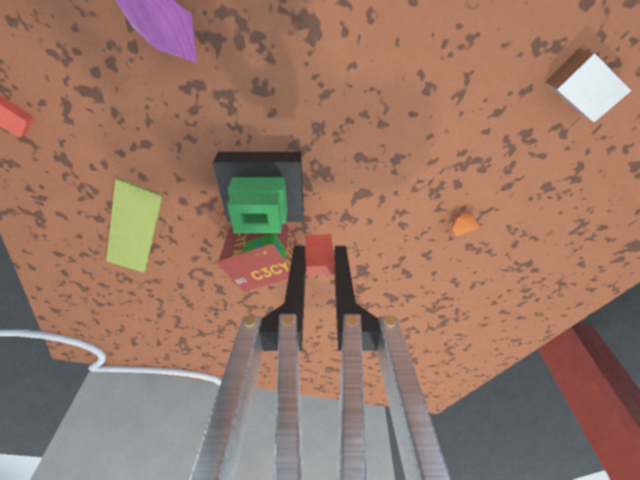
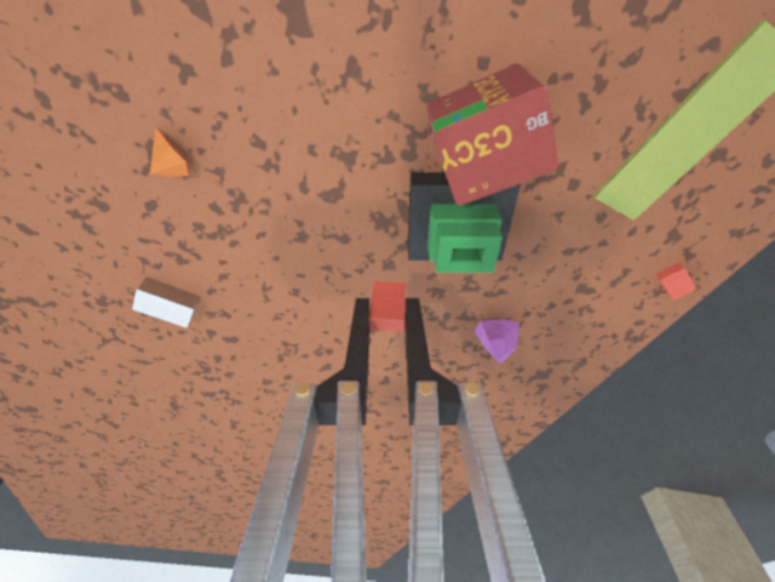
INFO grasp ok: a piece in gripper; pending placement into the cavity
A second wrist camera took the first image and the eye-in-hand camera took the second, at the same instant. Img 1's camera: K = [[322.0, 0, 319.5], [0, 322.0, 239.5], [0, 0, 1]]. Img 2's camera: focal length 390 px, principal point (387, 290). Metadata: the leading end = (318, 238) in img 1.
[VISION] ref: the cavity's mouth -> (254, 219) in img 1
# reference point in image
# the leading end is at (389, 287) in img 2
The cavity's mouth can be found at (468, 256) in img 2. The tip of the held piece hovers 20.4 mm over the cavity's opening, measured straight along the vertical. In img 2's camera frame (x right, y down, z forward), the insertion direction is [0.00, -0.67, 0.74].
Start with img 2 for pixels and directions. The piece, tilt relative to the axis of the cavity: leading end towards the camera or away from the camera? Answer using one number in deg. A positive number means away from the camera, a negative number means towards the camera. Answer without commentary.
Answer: 1
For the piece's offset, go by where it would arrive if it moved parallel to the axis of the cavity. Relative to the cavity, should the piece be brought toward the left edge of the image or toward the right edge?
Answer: It should be brought toward the right edge.
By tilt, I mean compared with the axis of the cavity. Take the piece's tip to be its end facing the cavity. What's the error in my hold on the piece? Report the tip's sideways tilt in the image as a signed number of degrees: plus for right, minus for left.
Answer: 3°
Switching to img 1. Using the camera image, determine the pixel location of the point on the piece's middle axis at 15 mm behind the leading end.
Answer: (319, 258)
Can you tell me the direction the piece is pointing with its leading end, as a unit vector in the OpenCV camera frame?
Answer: [-0.05, -0.67, 0.74]
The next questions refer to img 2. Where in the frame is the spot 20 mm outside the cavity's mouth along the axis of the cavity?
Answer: (474, 282)
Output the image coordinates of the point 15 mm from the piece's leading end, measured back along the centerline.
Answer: (387, 310)
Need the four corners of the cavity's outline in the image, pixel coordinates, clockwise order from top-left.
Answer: (453, 249), (484, 249), (482, 262), (451, 262)
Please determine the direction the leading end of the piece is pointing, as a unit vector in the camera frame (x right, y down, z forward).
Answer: [0.05, -0.67, 0.74]
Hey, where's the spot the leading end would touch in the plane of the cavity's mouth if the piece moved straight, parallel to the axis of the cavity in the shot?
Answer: (389, 260)
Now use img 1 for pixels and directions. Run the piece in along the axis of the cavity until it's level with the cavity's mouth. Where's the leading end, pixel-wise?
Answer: (318, 216)
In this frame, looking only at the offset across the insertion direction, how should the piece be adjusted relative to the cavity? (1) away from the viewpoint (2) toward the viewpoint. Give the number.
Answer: 1
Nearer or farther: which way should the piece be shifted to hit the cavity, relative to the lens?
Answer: Farther
